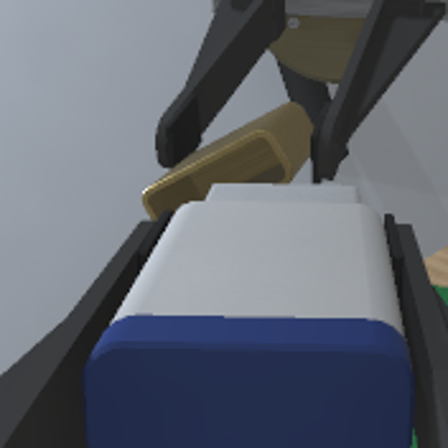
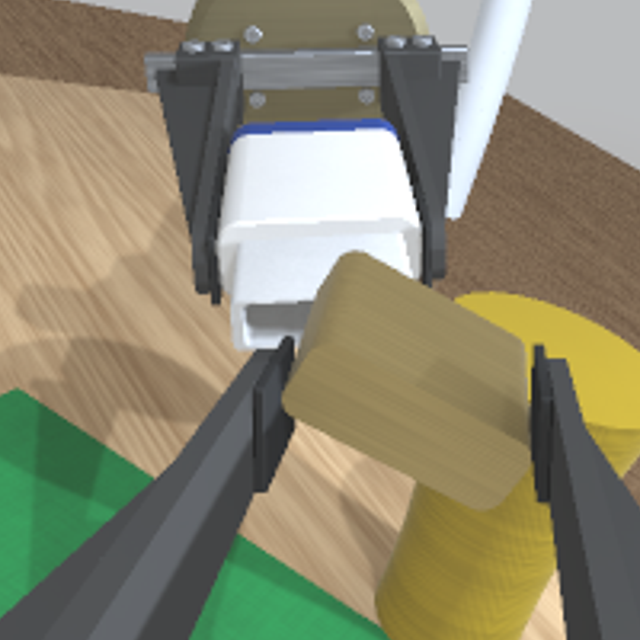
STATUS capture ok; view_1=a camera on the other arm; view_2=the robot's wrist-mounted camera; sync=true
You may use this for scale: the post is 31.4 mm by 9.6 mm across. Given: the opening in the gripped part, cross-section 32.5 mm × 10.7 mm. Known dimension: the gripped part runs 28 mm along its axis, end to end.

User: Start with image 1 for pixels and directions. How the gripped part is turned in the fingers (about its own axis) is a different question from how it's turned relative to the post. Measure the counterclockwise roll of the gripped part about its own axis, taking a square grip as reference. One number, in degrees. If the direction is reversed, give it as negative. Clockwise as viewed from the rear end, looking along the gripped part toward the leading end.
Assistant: -30.8
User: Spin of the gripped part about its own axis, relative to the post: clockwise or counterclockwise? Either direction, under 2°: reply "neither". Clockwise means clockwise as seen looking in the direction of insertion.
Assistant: Clockwise
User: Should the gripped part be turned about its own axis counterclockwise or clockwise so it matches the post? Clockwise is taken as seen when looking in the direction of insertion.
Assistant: Counterclockwise
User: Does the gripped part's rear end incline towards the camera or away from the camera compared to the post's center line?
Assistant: Towards
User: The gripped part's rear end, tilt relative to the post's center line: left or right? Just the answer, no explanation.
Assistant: Right
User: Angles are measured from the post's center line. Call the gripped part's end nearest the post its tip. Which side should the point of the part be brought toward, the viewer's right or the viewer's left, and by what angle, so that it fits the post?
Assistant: The viewer's right, 9.6°
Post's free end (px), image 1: [285, 205]
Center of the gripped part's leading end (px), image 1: [215, 187]
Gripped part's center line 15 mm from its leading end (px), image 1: [235, 167]
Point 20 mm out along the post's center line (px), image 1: [290, 178]
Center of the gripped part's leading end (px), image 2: [421, 324]
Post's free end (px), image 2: [325, 321]
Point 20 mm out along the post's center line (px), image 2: [329, 391]
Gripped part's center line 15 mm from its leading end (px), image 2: [414, 376]
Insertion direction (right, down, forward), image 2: [-0.15, -0.42, 0.90]
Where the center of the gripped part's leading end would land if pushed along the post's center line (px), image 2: [417, 306]
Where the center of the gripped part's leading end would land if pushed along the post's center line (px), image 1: [211, 196]
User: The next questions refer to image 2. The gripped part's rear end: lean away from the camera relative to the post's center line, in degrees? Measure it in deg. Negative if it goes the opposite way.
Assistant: -2.4
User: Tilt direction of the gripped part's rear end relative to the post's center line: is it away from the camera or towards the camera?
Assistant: Towards
